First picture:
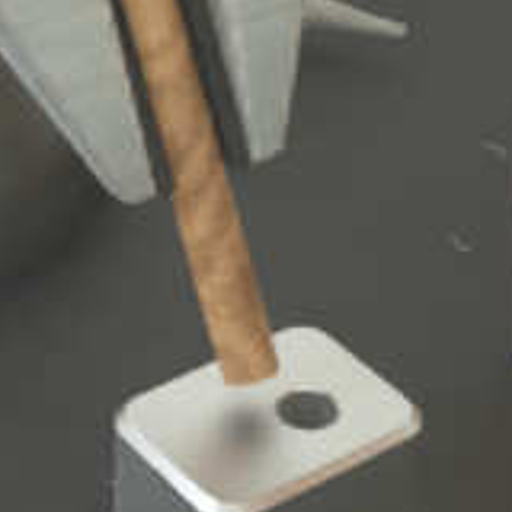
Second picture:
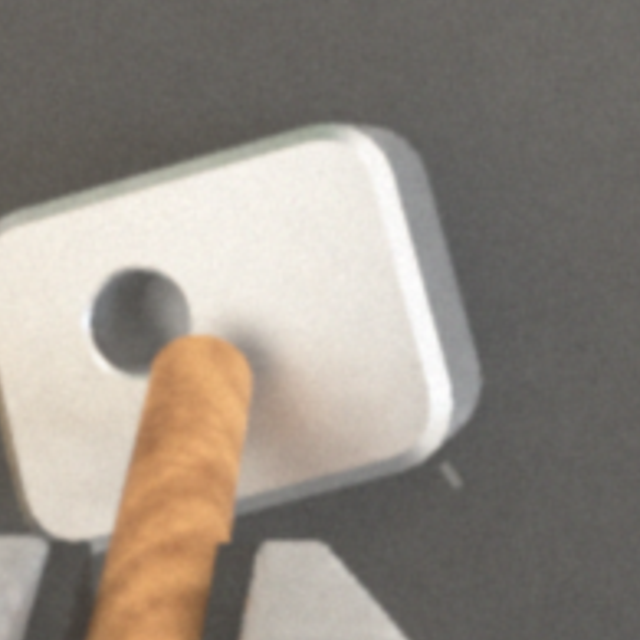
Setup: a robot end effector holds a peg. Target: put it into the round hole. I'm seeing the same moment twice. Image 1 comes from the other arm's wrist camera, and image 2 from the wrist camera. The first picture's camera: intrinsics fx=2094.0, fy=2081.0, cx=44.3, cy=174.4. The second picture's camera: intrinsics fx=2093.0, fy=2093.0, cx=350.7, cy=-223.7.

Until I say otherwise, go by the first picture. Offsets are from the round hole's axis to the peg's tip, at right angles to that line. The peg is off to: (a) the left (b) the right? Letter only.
a
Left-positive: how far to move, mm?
-6.1 mm
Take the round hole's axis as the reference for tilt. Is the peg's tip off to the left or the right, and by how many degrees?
The right, 17°
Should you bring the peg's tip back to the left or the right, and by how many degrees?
The left, 17°
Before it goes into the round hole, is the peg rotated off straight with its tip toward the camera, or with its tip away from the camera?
It's rotated with its tip toward the camera.
